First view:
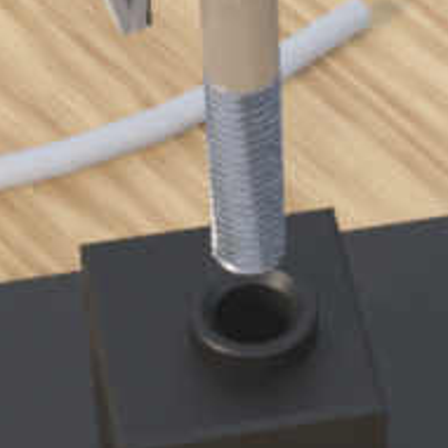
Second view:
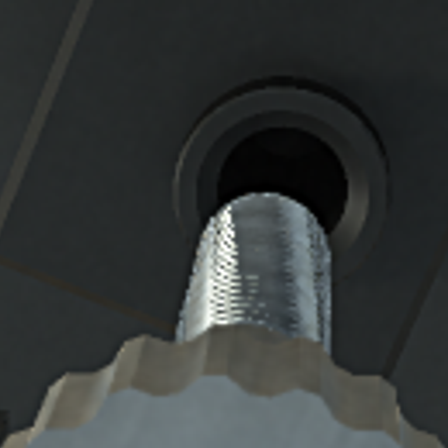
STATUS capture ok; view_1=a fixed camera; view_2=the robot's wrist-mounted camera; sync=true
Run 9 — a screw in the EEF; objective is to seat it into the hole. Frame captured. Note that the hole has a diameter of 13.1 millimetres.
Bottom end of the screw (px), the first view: (249, 248)
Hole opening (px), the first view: (253, 305)
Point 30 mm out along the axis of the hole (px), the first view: (247, 180)
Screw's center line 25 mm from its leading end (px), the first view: (244, 140)
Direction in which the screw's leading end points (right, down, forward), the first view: [-0.02, 0.70, 0.71]
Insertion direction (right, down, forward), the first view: [-0.02, 0.70, 0.71]
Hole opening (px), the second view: (282, 195)
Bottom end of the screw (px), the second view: (264, 253)
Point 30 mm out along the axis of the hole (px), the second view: (273, 277)
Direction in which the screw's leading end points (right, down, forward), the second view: [-0.04, -0.24, 0.97]
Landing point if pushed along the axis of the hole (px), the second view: (270, 211)
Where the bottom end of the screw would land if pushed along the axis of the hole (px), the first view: (252, 314)
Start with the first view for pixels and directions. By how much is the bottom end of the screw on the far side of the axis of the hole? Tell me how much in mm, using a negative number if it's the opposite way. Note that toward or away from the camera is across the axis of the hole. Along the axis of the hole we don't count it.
-2.0
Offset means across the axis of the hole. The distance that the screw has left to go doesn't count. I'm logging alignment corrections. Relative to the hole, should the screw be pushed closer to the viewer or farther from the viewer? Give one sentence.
It should be pushed farther from the viewer.
